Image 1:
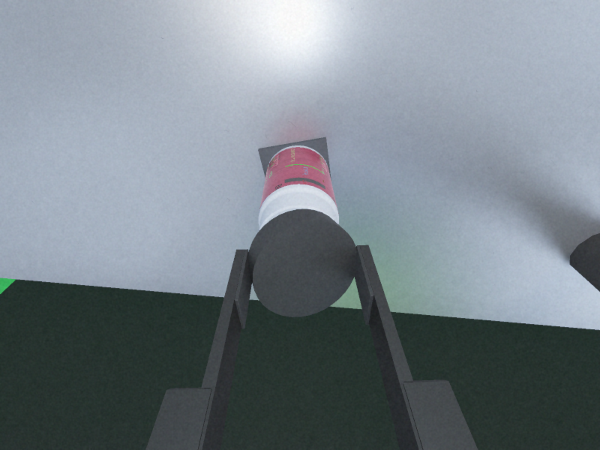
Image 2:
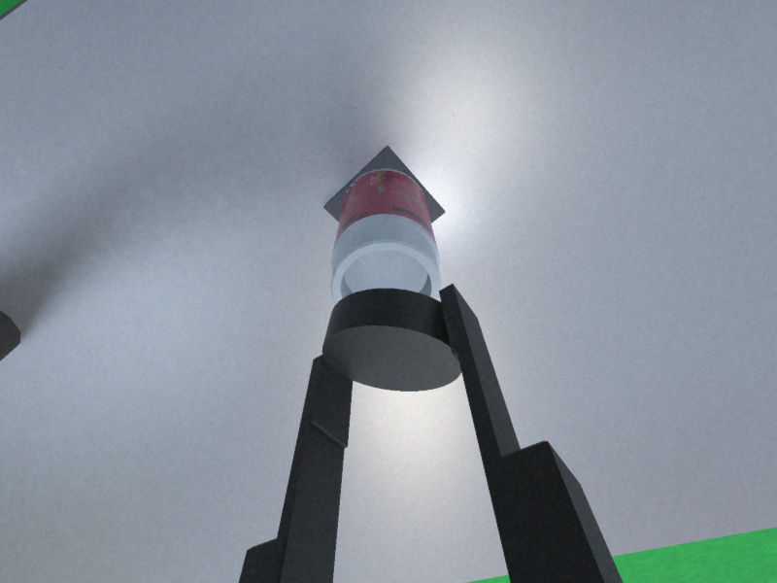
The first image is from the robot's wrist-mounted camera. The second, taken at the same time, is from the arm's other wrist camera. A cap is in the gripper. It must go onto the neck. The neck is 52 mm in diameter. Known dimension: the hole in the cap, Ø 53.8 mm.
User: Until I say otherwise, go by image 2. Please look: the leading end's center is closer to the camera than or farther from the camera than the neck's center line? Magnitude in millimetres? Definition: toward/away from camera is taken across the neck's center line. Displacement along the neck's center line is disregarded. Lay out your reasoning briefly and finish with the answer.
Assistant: Image 2: leading end at (396, 327), neck at (386, 290)
Image 1: leading end at (298, 256), neck at (299, 241)
Let g be the gap along the axis, d the offset away from image 2's camera, and s the offset to the right in image 2
s ≈ 3.9 mm
In image 2 it looks 16.2 mm out along the axis: 0.57 g + 0.82 d - 0.02 s = 16.2
In image 1 it looks 8.4 mm out along the axis: 0.62 g - 0.67 d - 0.41 s = 8.4
Solving: g = 21.5 mm, d = 4.9 mm
So: 4.9 mm farther
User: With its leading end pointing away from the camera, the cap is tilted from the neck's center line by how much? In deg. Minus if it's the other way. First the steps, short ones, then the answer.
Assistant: If it were straight, the cap would be seen about 40° from end-on
It's seen about 59° from end-on
Its back end leans 59 - 40 = 19° farther from the camera, so its leading end points closer to the camera
So: -19
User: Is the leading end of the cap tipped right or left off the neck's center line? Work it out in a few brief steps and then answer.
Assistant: Leading end at (396, 327)
10 mm back along its center line: (393, 348)
If it were straight, that would be at (396, 343)
The difference has a component of 3.7 px left
At about 2.44 px/mm, that's 3.7 / 2.44 = 1.5 mm
Its back end leans asin(1.5 / 10) = 9° that way, so its leading end points right
So: right
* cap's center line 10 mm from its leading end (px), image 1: (303, 265)
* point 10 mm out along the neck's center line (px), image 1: (299, 251)
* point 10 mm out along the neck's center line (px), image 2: (386, 303)
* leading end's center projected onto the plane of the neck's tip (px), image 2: (394, 298)
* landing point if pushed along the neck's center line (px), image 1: (297, 233)
